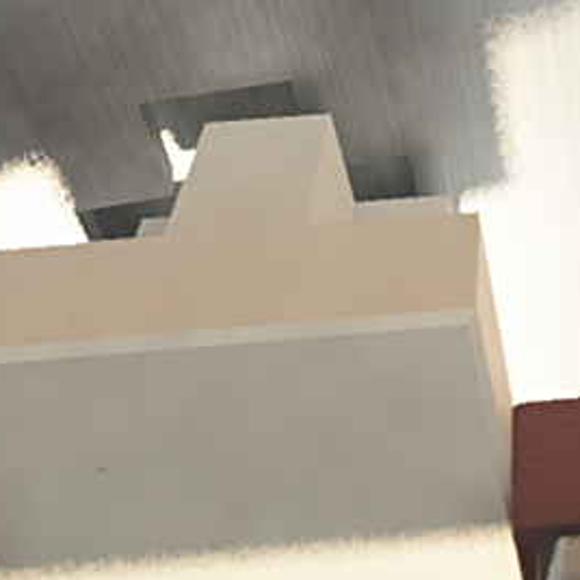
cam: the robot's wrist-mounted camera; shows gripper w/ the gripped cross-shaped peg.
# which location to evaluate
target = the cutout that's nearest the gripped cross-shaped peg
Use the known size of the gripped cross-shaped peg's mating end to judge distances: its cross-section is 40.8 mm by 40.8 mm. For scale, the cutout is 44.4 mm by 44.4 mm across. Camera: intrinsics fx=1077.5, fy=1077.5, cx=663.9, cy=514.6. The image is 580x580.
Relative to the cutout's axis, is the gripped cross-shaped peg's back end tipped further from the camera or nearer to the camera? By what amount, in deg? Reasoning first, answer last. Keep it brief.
Leading end at (313, 250)
50 mm back along its center line: (257, 513)
If it were straight, that would be at (342, 488)
The difference has a component of 24.6 px further from the camera
At about 6.73 px/mm, that's 24.6 / 6.73 = 3.7 mm
Its back end leans asin(3.7 / 50) = 4° that way, so its leading end points nearer to the camera
Answer: further, 4°
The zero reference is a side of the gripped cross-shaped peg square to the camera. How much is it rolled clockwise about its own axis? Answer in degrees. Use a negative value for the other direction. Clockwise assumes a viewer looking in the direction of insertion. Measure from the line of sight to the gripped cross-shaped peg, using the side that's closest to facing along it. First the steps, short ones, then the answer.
Across its leading end, its midline runs from (174, 261) to (450, 239)
Square to the camera, that would run from (166, 211) to (448, 287)
So it's rolled about 24° anticlockwise
Answer: -24
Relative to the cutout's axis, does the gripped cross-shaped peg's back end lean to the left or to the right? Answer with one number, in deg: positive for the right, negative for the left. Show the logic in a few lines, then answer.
Leading end at (313, 250)
50 mm back along its center line: (257, 513)
If it were straight, that would be at (342, 488)
The difference has a component of 86.6 px to the left
At about 9.63 px/mm, that's 86.6 / 9.63 = 9.0 mm
Its back end leans asin(9.0 / 50) = 10° that way, so its leading end points to the right
Answer: -10
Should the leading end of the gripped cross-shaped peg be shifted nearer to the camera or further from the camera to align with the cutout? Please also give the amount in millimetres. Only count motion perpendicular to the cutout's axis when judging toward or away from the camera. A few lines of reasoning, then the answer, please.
Leading end at (313, 250), cutout at (267, 244)
Gap along the axis ≈ 4.1 mm
Pushed straight in, it lands at (311, 236)
Its miss has a component of 7.7 px nearer to the camera
Scale that way ≈ 6.31 px/mm
Offset = 7.7 / 6.31 = 1.2 mm
Answer: further, 1.2 mm
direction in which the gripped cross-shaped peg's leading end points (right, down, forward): [-0.10, -0.74, 0.67]
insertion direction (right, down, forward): [-0.28, -0.68, 0.67]
